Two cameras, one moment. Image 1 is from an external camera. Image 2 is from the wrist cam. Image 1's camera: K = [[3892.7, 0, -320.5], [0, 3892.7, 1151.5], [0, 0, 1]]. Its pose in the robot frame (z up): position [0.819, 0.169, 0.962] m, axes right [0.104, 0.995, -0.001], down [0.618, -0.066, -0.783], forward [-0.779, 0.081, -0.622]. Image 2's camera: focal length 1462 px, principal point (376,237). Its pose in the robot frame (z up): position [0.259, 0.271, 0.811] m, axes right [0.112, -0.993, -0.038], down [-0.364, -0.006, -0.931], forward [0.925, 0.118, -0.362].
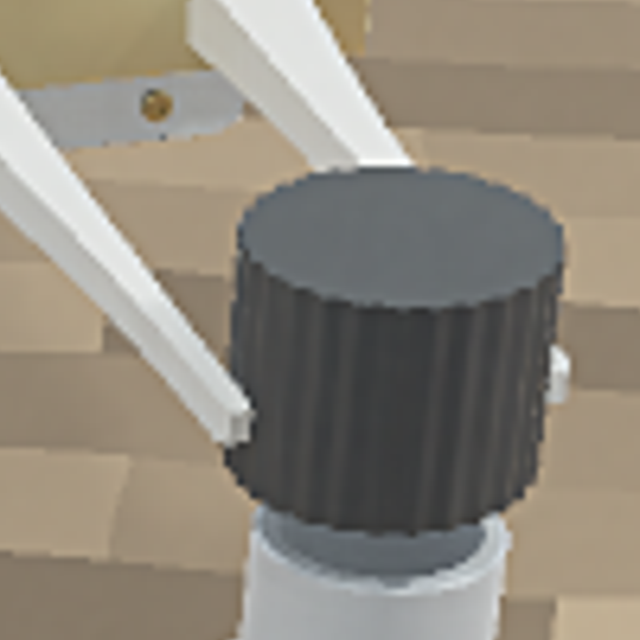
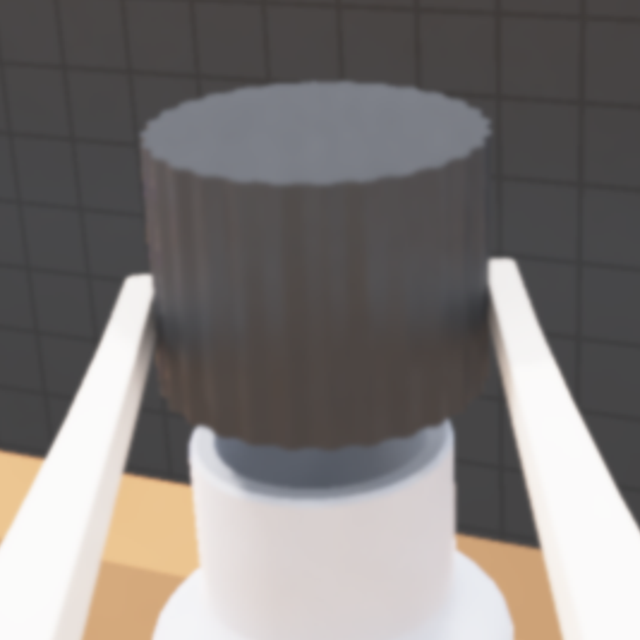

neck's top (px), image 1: (380,525)
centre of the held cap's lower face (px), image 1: (379,457)
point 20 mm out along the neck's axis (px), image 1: (398,377)
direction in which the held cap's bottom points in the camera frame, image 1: [0.02, 0.78, 0.63]
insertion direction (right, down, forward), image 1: [0.00, 0.78, 0.62]
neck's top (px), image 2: (321,433)
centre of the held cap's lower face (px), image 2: (324,369)
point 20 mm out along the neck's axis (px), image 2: (312,277)
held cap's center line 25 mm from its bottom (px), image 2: (317,163)
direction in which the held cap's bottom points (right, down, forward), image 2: [0.02, 0.93, 0.36]
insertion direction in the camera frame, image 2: [0.04, 0.93, 0.36]
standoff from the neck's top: 8.9 mm
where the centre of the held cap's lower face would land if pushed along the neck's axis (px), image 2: (327,437)
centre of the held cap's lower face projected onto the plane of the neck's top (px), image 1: (371,522)

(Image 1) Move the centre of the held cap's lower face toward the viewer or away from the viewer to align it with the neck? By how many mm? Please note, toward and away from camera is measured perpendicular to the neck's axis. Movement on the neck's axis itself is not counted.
toward, 0.6 mm

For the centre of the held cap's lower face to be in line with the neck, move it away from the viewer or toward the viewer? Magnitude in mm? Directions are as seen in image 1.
toward, 0.6 mm

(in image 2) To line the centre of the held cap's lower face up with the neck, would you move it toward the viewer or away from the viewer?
away

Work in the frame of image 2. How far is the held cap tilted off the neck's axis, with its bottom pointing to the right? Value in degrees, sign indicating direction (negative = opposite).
-1.2

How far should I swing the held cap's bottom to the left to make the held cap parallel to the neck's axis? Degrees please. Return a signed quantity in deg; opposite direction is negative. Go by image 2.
-1.2

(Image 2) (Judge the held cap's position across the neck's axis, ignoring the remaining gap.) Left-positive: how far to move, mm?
0.8 mm

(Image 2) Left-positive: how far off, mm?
-0.8 mm
